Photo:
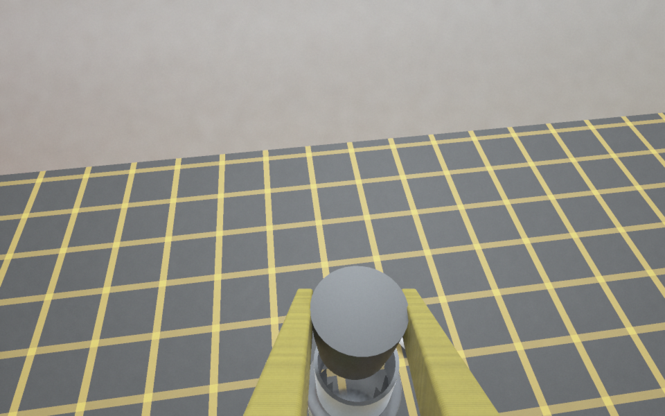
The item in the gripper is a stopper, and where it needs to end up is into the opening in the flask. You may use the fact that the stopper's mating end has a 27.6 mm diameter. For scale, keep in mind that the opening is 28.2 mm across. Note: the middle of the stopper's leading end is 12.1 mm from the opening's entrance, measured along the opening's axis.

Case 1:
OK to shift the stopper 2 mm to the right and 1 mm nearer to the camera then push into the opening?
Yes. It's already straight, so go ahead.
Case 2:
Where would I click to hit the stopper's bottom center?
x=353, y=343
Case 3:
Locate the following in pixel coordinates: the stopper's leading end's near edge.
x=349, y=379
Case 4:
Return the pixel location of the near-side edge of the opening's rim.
x=352, y=401
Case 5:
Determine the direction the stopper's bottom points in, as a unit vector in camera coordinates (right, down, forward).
[-0.04, 0.65, 0.76]
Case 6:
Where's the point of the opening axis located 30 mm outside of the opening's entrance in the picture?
x=360, y=326
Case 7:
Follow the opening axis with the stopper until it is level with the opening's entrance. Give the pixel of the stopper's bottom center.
x=352, y=356
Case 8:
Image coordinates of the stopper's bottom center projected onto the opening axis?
x=357, y=347
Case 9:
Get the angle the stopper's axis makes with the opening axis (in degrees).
3°
